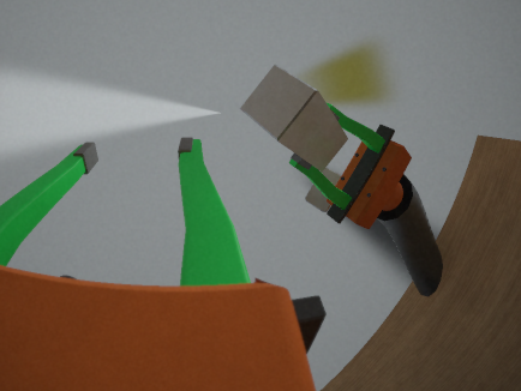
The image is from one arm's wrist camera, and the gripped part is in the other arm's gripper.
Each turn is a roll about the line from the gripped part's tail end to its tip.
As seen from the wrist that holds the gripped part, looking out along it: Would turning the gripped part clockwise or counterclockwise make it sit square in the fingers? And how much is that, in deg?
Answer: 8° clockwise
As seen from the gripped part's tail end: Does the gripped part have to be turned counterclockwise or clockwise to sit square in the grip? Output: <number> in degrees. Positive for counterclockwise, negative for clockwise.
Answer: -8
